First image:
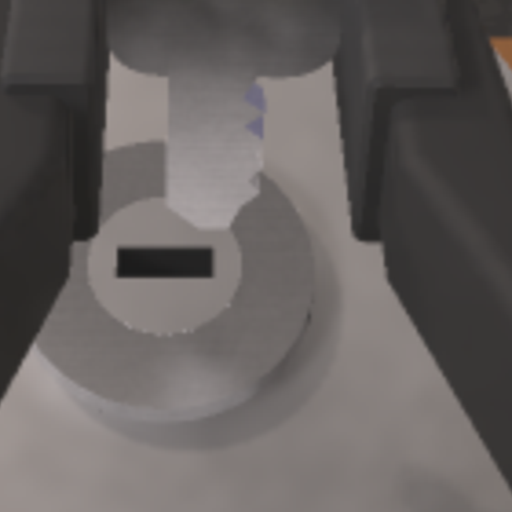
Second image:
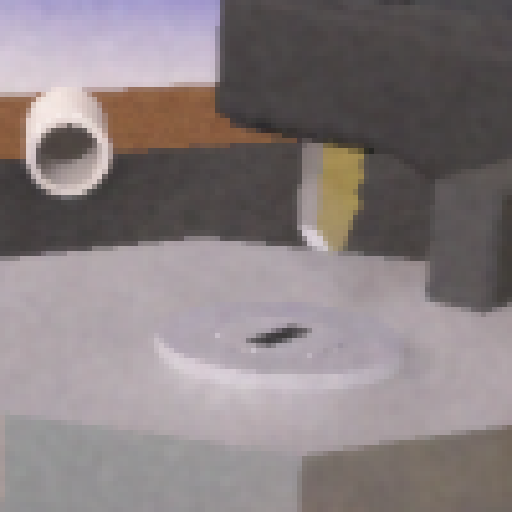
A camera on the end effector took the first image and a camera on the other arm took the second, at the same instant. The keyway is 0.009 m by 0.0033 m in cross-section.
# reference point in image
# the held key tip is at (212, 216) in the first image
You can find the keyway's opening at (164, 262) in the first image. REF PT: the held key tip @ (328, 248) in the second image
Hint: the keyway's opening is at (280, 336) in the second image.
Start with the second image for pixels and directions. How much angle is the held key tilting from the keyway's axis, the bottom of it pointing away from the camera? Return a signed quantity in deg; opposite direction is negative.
0
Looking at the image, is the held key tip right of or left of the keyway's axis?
Right
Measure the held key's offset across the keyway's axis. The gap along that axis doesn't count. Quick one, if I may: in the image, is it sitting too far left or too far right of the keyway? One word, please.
right
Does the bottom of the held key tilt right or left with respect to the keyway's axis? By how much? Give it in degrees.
Left, 1°
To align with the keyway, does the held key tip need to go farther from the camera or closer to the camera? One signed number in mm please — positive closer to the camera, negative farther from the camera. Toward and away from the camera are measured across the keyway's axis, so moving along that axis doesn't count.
1.8
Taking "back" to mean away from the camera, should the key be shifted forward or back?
forward
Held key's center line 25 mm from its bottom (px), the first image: (223, 6)
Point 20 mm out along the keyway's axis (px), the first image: (165, 111)
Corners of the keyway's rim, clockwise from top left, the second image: (244, 341), (292, 325), (315, 331), (267, 347)
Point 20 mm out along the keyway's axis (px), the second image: (289, 165)
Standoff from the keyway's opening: 10.2 mm
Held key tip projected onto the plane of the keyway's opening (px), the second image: (323, 334)
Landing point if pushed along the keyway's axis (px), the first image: (210, 291)
